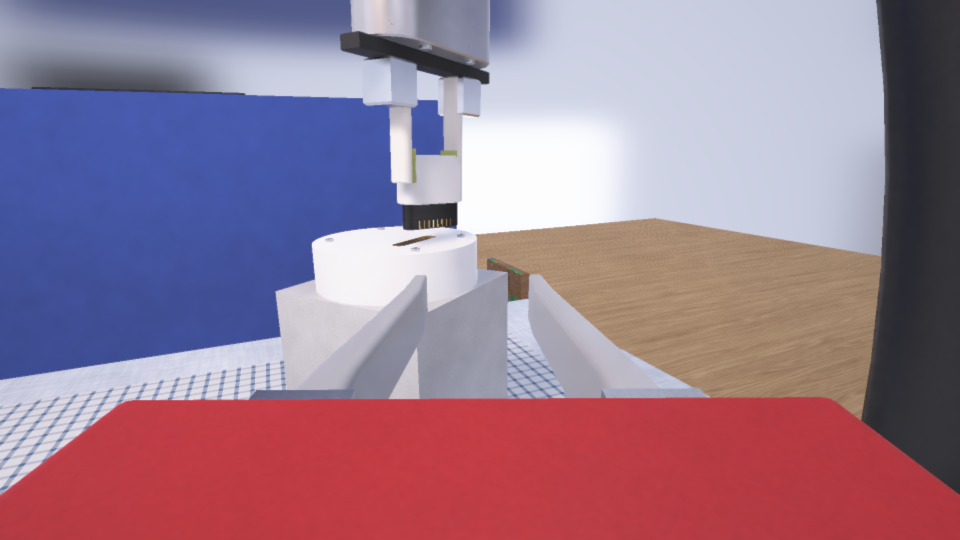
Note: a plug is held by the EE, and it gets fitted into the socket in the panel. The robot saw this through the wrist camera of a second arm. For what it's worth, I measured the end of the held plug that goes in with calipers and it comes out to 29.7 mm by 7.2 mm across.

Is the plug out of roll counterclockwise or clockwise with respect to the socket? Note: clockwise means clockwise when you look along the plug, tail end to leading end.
Clockwise
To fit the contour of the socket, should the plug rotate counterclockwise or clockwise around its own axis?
Counterclockwise
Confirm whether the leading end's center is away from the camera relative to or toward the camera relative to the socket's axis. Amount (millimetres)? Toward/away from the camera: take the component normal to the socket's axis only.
Can't tell exactly from this view: probably between 13 mm toward and 1 mm toward. A closer look or another angle would help.
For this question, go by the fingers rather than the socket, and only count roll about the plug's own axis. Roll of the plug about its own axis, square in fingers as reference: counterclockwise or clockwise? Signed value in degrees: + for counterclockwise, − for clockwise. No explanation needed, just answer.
-19
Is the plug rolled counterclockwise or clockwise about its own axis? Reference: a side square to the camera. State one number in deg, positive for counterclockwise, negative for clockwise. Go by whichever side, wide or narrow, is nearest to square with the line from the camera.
35
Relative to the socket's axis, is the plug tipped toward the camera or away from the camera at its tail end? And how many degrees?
1° away
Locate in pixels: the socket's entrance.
(414, 240)
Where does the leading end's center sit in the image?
(431, 227)
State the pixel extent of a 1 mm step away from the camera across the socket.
0.4
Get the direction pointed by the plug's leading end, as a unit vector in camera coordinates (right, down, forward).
[-0.01, 0.98, 0.22]
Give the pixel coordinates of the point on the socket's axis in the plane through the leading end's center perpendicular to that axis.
(414, 226)
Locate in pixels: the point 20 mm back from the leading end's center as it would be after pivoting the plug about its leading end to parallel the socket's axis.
(429, 184)
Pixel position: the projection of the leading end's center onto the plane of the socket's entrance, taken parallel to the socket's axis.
(431, 242)
